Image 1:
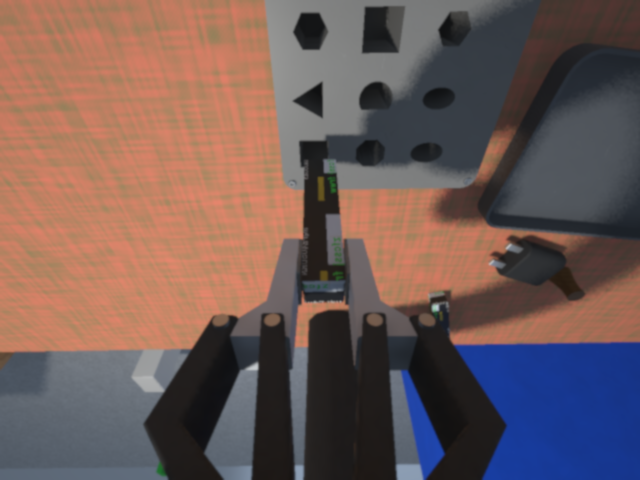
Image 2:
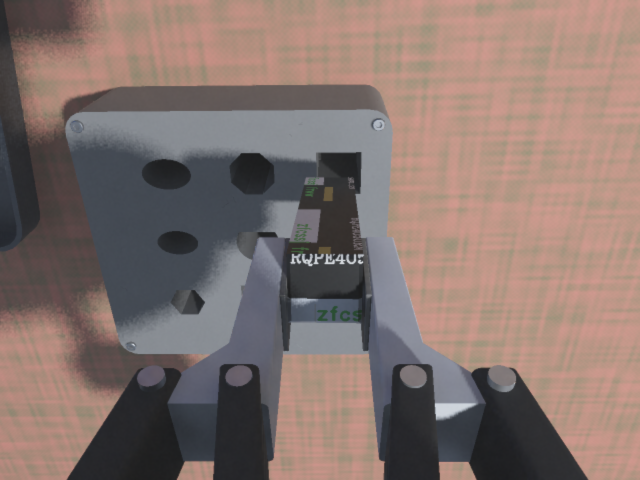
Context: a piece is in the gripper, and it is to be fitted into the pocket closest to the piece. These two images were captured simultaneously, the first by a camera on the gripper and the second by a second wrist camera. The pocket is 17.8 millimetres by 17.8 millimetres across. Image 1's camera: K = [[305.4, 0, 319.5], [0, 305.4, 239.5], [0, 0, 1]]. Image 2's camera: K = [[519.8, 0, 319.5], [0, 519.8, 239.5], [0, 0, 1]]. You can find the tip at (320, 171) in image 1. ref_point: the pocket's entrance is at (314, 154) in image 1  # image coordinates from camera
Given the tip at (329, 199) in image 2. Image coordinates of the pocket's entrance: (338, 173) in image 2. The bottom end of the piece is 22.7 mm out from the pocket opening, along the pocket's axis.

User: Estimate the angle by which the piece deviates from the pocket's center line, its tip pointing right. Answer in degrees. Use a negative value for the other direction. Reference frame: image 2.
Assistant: +0.6
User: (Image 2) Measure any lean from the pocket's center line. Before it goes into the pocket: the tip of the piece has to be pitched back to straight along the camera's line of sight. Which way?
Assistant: Toward the lens
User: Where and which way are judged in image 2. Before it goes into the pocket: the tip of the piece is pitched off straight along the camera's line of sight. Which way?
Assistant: Away from the lens
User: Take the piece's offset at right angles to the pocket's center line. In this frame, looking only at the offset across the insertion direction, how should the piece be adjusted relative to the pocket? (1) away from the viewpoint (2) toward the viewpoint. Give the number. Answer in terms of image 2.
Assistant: 2
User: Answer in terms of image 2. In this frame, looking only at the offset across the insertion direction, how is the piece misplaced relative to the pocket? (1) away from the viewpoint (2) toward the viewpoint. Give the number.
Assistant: 1
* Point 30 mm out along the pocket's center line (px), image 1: (313, 179)
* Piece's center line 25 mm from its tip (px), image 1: (321, 202)
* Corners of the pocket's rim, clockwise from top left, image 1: (298, 140), (328, 140), (328, 167), (300, 167)
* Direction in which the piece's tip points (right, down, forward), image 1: [-0.02, -0.78, 0.63]
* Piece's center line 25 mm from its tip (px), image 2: (328, 220)
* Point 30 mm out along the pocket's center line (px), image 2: (340, 206)
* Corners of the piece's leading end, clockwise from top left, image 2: (308, 179), (350, 179), (350, 219), (309, 219)
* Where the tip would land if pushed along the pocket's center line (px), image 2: (329, 175)
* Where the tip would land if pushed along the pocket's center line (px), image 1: (319, 153)
